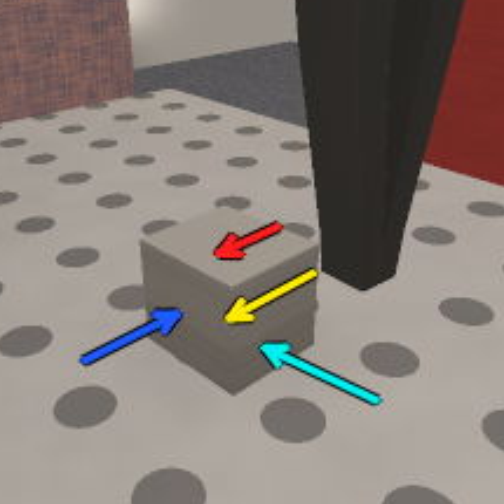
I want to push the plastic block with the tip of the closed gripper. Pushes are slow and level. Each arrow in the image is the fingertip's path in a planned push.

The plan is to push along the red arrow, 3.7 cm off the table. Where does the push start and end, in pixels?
From [277, 227] to [219, 253]

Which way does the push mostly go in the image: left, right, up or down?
left

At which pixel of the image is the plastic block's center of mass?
[228, 293]

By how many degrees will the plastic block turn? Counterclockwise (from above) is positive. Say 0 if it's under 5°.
16
